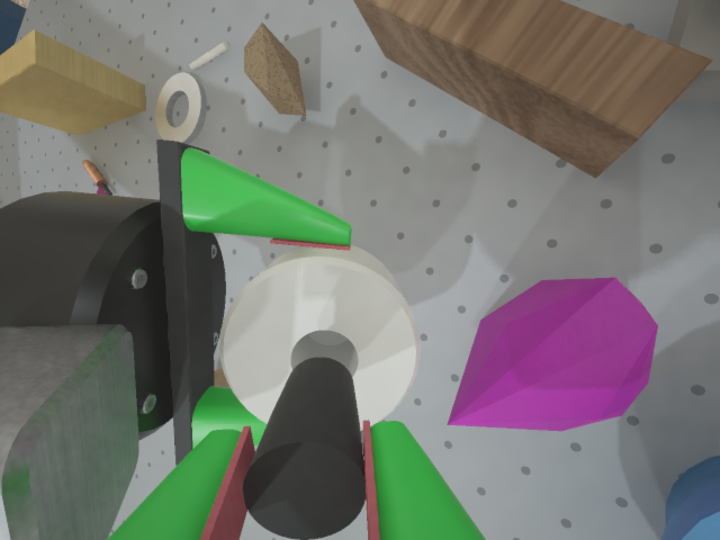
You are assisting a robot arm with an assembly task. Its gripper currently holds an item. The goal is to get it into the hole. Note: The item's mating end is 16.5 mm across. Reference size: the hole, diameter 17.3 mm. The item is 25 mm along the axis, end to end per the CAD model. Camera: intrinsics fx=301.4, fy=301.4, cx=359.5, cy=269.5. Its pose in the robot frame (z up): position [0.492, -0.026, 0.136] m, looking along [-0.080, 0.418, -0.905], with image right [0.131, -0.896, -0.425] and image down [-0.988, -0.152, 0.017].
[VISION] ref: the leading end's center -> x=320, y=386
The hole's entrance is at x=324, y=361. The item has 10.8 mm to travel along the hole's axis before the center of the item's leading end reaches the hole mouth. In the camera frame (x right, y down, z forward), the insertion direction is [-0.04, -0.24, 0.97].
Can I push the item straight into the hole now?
Yes. It's lined up and straight, so guide it straight in.
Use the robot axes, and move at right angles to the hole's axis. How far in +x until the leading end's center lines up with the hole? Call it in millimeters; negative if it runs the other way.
0
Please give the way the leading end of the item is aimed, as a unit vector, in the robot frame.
[0.16, 0.47, -0.87]
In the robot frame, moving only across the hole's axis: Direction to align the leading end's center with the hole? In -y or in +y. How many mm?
0 mm
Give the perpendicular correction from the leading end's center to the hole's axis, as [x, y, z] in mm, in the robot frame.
[-0.1, 0.0, 0.0]
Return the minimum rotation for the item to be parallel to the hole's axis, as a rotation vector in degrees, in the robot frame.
[0, 0, 0]
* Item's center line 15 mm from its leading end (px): x=312, y=440
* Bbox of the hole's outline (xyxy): [290, 330, 358, 390]
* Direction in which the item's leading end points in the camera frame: [-0.04, -0.24, 0.97]
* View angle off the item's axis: 35.3°
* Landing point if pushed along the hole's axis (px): x=324, y=360
